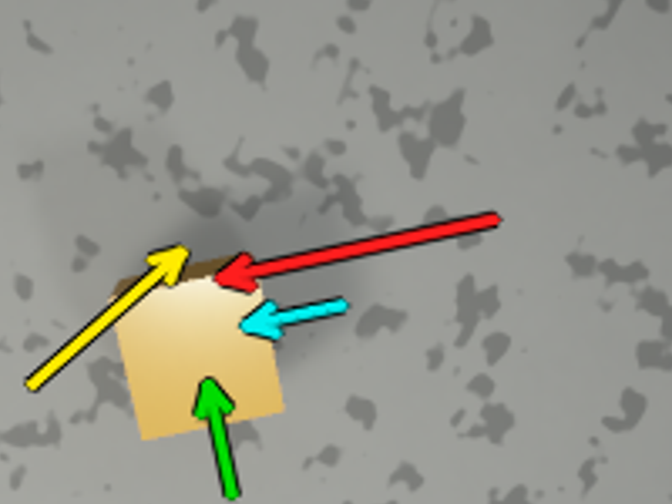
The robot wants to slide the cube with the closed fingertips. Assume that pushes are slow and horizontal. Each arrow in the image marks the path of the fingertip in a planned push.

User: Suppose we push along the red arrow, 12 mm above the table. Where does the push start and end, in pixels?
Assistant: From (494, 219) to (222, 278)

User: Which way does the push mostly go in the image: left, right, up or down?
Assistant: left

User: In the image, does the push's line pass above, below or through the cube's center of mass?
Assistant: Above it

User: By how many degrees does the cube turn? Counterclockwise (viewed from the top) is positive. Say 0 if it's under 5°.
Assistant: 34
